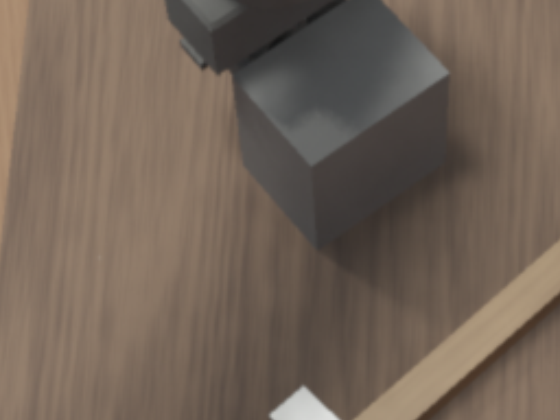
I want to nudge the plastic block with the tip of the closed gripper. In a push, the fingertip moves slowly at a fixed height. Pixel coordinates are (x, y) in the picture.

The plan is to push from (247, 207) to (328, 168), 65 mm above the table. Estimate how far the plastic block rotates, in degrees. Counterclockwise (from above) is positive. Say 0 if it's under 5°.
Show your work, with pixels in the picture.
In the picture, it goes mostly right.
The center of mass is at (342, 120). Projected to the push's height, it's at (341, 91).
The push's line passes below the center of mass.
Pushing right, below the center of mass, turns it counterclockwise.
Answer: 13
